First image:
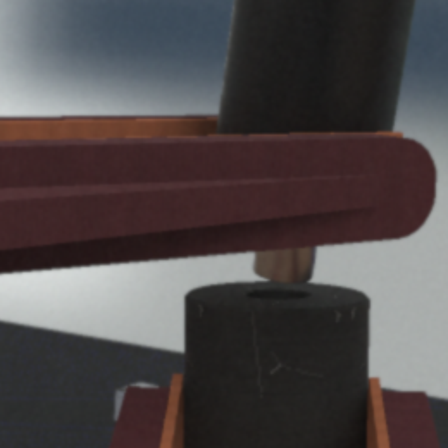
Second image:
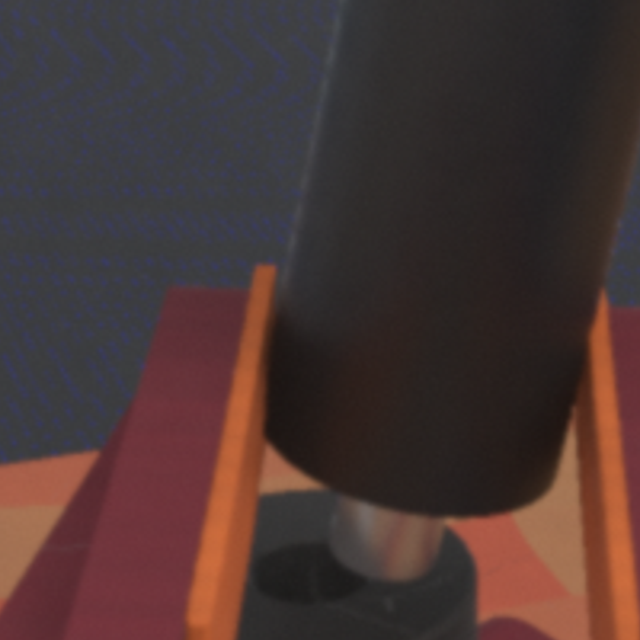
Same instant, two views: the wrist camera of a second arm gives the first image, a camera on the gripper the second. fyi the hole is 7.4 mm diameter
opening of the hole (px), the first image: (277, 294)
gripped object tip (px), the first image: (282, 274)
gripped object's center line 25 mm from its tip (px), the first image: (317, 48)
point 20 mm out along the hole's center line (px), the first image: (279, 118)
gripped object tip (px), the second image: (381, 552)
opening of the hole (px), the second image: (310, 570)
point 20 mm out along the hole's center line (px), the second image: (304, 278)
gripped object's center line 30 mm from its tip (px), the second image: (483, 102)
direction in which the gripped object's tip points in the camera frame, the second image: [-0.20, 0.94, 0.29]
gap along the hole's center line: 3.1 mm
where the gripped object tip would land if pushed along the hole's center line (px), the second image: (382, 596)
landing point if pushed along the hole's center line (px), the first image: (281, 301)
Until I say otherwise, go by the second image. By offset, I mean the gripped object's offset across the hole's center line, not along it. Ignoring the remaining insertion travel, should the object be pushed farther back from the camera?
Yes.
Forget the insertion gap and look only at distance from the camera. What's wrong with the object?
Too close to the camera.
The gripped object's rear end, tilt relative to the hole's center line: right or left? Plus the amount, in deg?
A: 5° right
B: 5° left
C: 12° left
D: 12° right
D
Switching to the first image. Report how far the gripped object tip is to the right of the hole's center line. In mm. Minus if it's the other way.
0.5
